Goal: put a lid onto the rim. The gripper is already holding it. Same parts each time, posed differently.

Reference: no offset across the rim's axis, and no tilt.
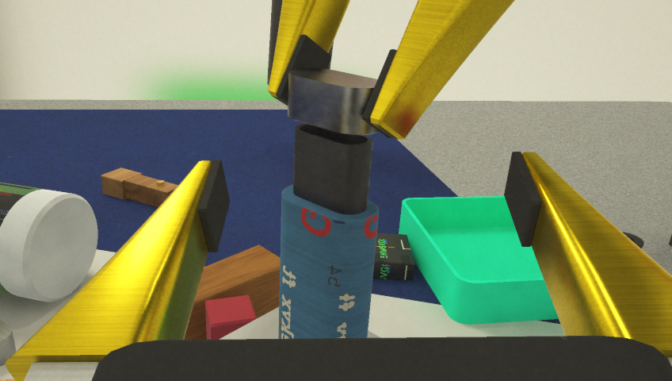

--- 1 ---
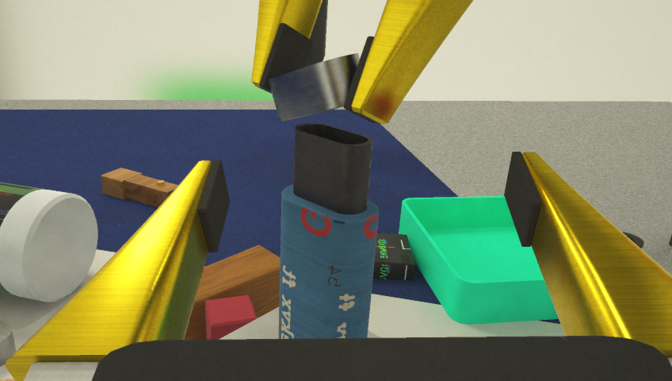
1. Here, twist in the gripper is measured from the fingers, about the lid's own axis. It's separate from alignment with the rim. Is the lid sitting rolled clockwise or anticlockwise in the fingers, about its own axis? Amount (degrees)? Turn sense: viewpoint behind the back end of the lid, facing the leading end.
Anticlockwise, 1°

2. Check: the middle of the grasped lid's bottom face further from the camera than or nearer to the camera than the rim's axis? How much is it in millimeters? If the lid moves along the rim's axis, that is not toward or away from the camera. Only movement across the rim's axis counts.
Further, 2.4 mm

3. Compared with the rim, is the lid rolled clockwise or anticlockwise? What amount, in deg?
0°

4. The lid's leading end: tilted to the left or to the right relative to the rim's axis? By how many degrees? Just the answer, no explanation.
Right, 18°

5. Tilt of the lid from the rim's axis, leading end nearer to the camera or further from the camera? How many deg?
Nearer, 12°
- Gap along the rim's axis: 6.3 mm

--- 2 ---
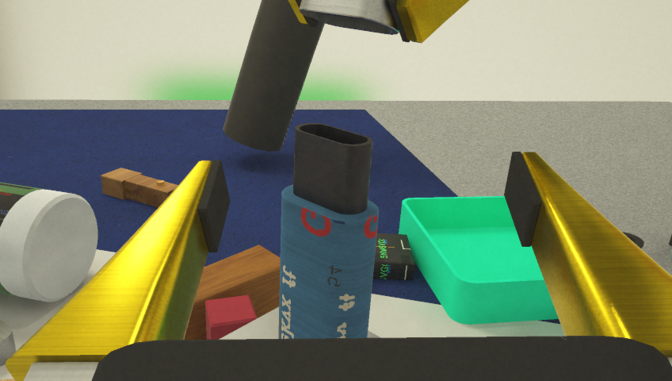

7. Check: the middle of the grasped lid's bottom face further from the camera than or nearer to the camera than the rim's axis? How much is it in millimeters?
Further, 2.1 mm

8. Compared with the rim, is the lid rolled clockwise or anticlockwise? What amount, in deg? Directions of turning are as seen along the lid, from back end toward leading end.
Anticlockwise, 3°

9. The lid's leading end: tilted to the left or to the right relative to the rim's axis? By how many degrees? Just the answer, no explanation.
Left, 12°

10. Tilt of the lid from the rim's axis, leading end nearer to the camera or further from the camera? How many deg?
Nearer, 15°
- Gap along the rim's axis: 32.0 mm

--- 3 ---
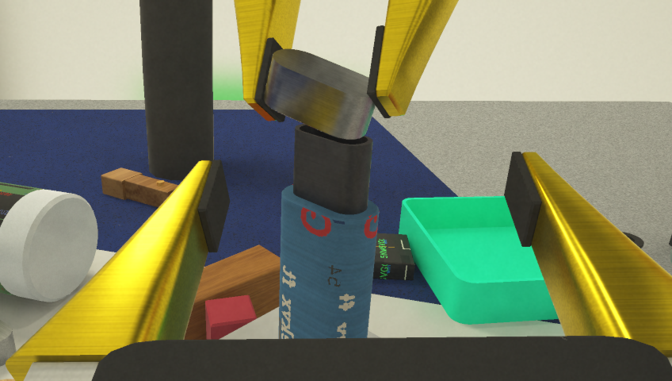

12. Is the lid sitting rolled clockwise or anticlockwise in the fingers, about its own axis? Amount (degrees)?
Anticlockwise, 1°

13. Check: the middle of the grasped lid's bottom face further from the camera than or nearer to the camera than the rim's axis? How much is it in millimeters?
Nearer, 5.7 mm

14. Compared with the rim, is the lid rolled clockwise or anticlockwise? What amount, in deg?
Anticlockwise, 21°

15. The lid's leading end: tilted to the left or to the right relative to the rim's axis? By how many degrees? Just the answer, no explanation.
Left, 12°

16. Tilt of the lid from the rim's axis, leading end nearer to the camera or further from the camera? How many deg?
Further, 11°
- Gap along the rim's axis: 7.1 mm

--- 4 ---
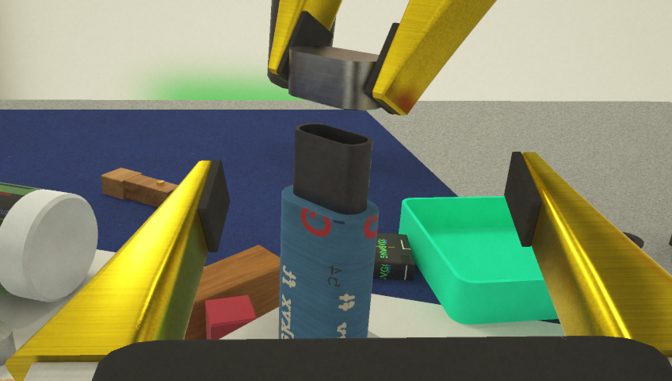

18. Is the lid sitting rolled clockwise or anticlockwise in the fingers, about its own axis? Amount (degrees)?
0°

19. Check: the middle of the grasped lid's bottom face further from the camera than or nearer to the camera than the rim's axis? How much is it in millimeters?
0.0 mm

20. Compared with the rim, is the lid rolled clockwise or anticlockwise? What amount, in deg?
0°

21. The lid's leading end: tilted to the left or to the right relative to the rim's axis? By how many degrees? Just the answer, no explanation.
0°

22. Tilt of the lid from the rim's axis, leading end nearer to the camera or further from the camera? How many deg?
0°
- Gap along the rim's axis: 10.6 mm

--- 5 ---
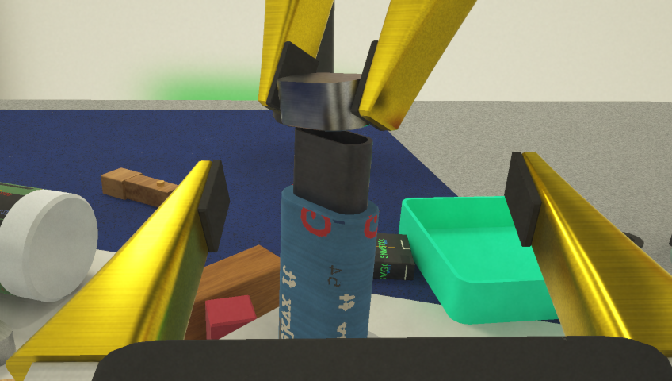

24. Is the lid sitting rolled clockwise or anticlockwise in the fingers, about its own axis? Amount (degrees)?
Clockwise, 7°

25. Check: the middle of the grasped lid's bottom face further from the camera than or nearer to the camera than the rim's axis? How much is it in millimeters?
Nearer, 1.6 mm

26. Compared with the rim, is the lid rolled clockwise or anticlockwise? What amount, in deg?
Clockwise, 6°

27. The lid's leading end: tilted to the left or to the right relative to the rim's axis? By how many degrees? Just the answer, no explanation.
Right, 9°

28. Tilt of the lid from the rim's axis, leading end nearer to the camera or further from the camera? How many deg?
Nearer, 4°
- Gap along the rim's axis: 3.7 mm

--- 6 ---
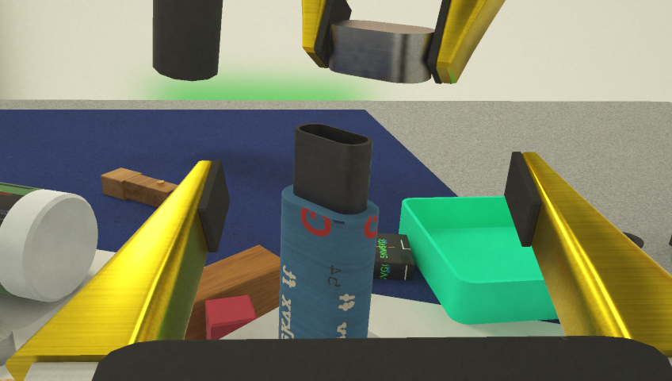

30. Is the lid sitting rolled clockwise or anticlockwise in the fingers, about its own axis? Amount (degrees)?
Clockwise, 11°

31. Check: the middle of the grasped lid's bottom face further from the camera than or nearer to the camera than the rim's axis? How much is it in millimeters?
Further, 2.7 mm

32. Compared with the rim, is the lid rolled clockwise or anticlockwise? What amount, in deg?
Anticlockwise, 7°

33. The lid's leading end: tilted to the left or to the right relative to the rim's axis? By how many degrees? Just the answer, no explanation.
Right, 1°

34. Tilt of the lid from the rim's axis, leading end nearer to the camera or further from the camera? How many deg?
Further, 2°
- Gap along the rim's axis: 18.3 mm

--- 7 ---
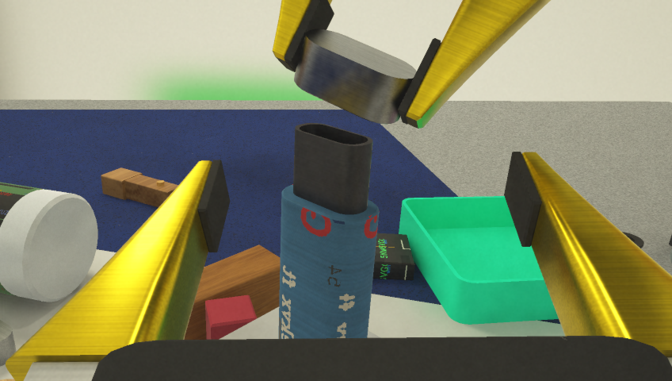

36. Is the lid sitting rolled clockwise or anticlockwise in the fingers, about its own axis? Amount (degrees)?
0°

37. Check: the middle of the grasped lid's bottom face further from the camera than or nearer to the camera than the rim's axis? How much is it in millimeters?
Nearer, 9.7 mm

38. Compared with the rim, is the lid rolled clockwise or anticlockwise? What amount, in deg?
Anticlockwise, 19°

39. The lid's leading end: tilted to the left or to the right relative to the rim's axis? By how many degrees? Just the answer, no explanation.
Left, 14°

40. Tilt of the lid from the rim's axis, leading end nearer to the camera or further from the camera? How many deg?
Further, 10°
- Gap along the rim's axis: 13.3 mm
